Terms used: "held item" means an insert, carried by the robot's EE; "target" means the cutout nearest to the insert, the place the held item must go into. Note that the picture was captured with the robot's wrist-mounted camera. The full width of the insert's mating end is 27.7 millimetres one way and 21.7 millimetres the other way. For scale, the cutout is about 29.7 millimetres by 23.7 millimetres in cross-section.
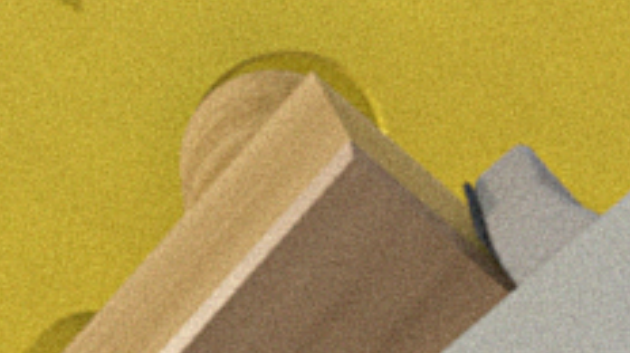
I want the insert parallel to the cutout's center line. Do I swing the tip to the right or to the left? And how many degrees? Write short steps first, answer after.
Tip at [272, 161]
50 mm back along its center line: [300, 245]
If it were straight, that would be at [299, 246]
The difference has a component of 0.5 px to the right
At about 8.14 px/mm, that's 0.5 / 8.14 = 0.1 mm
Its back end leans asin(0.1 / 50) = 0° that way
Answer: 0 deg
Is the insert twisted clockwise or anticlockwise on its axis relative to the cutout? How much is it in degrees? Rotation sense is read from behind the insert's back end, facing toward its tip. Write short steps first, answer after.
Across its tip, its midline runs from [212, 229] to [333, 92]
Matched to the cutout, that would run from [212, 229] to [333, 92]
So it's rolled about 0°
Answer: 0 deg
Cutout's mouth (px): [288, 151]
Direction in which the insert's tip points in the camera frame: [-0.10, -0.17, 0.98]
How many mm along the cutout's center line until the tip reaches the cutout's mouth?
Hard to tell when looking along the axis: probably 0 to 16 mm. A look from the side would help.
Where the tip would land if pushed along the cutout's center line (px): [268, 148]
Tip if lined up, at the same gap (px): [292, 163]
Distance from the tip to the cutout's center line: 3.1 mm
